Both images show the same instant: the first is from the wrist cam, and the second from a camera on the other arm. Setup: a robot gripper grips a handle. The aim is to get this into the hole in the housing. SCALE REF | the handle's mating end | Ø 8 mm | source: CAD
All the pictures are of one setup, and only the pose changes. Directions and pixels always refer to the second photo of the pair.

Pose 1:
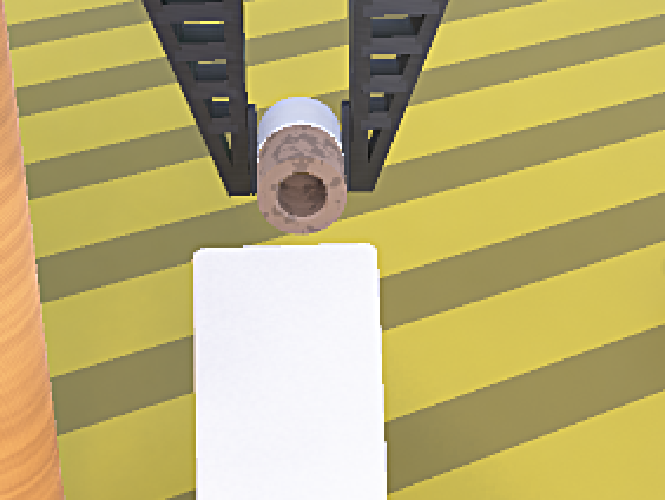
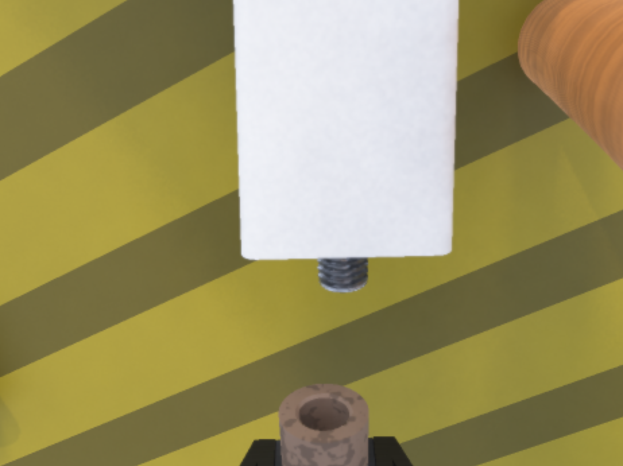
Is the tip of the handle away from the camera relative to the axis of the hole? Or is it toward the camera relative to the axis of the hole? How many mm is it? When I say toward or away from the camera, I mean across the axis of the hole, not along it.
2.3 mm toward

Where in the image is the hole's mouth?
(323, 411)

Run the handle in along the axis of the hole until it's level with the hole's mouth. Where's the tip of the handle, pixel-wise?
(343, 419)

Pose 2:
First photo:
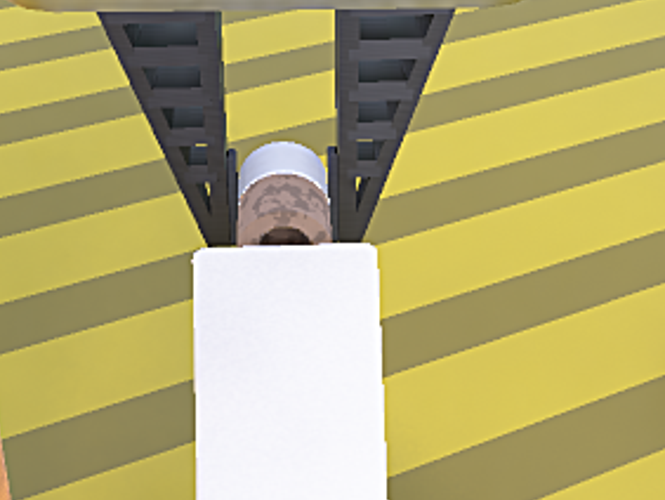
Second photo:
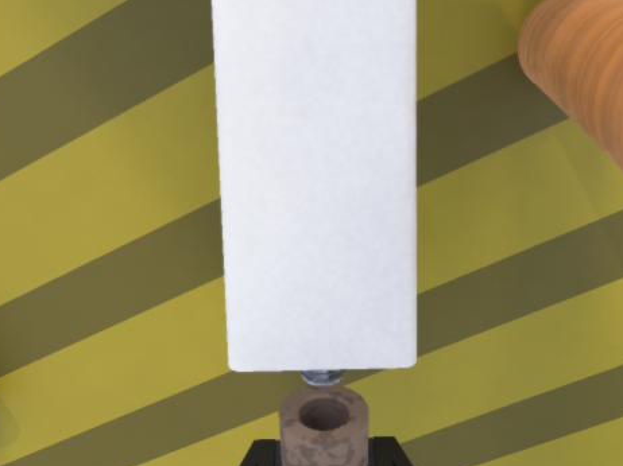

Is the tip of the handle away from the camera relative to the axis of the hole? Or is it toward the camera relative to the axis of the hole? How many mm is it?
1.8 mm toward

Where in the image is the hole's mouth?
(323, 411)

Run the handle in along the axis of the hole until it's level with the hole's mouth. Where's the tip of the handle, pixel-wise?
(323, 417)

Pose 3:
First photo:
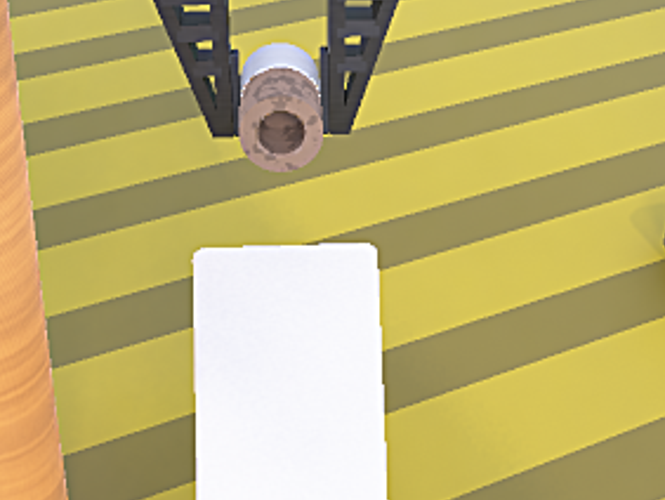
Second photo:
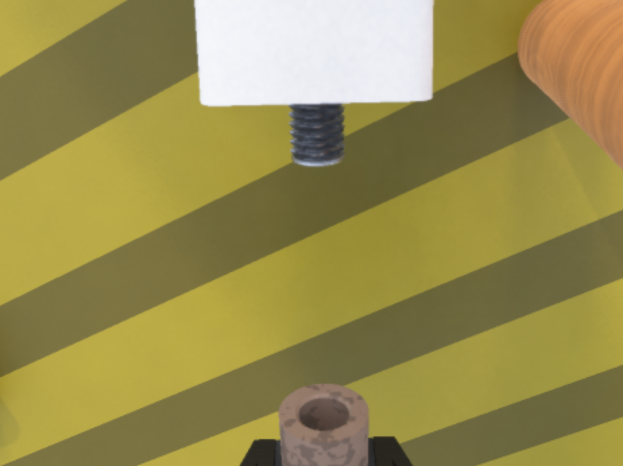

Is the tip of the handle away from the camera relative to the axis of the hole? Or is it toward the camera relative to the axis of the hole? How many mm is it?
0.0 mm

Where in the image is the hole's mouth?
(323, 411)

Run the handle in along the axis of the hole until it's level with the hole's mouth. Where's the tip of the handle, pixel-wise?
(323, 411)

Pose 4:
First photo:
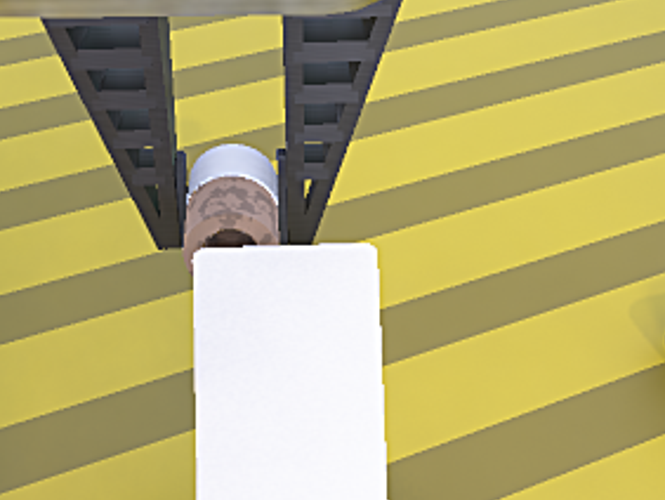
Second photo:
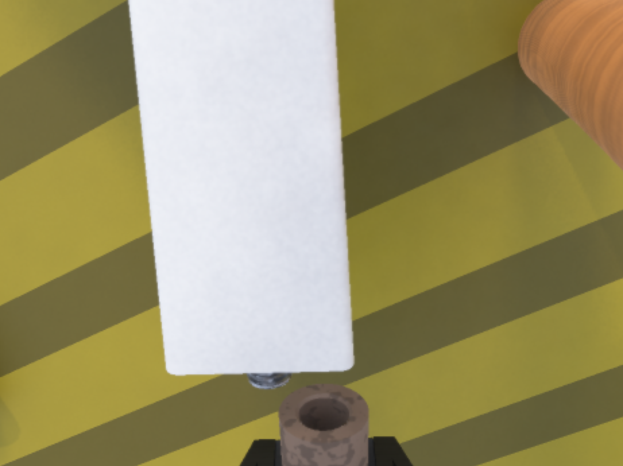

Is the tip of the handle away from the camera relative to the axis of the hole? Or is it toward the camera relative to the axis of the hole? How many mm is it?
1.3 mm toward

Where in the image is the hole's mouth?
(323, 411)

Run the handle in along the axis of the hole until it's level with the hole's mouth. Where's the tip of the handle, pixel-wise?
(272, 418)
